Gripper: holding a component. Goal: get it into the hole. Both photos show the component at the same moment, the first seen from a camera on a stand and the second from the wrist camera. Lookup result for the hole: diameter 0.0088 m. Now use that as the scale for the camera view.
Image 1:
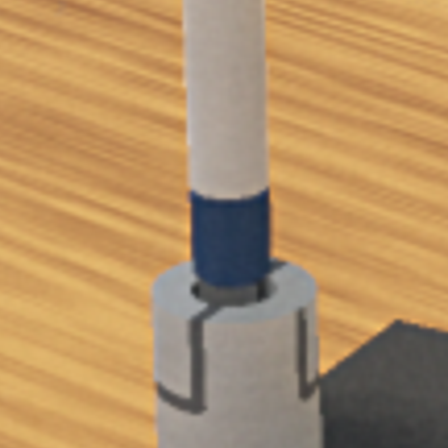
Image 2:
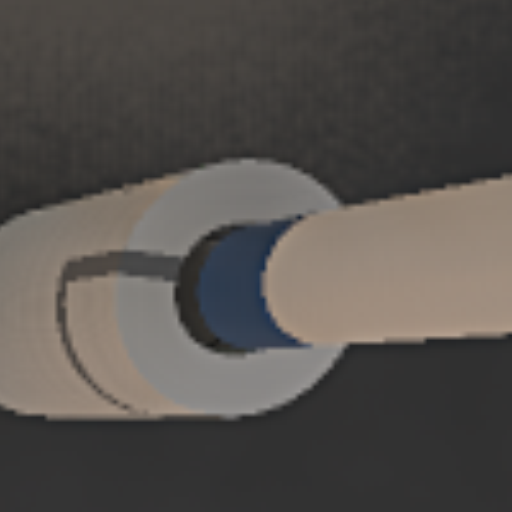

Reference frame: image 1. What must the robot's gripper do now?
It's lined up and straight, so slide it straight in.
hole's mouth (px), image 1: [233, 288]
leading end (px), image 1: [232, 276]
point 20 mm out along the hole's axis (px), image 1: [227, 106]
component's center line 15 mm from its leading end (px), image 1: [228, 140]
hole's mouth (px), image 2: [239, 289]
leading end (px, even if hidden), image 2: [251, 288]
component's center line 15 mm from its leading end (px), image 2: [368, 273]
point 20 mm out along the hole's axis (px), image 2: [396, 269]
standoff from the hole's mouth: 1.5 mm
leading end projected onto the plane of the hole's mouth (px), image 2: [241, 289]
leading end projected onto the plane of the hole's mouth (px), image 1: [233, 289]
